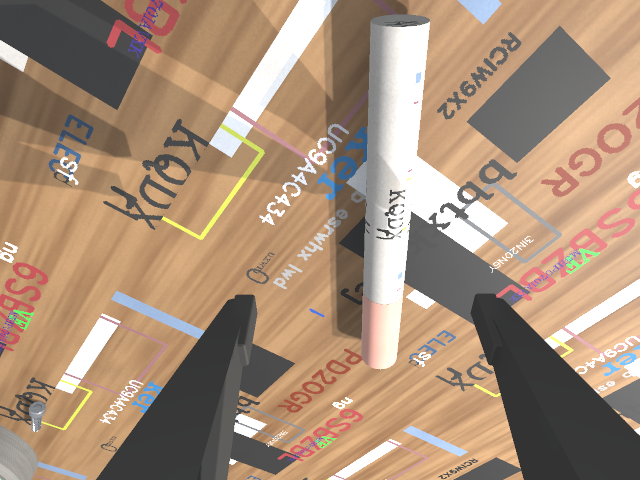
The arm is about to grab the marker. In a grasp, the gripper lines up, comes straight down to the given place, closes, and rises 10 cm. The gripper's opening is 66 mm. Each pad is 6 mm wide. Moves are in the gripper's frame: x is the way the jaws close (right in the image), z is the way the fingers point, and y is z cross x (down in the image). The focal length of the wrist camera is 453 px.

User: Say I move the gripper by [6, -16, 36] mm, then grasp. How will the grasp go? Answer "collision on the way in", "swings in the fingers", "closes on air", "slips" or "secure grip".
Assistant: secure grip

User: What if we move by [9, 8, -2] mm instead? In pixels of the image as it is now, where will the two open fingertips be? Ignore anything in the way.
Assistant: [286, 326] and [498, 325]

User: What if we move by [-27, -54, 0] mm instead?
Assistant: [119, 143] and [397, 139]

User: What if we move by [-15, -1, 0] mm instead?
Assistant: [207, 301] and [423, 300]

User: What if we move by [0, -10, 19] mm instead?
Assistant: [260, 242] and [463, 241]

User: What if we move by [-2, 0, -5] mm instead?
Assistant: [247, 316] and [470, 316]

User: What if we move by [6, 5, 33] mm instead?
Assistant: [286, 250] and [464, 249]

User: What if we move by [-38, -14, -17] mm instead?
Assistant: [95, 311] and [349, 311]
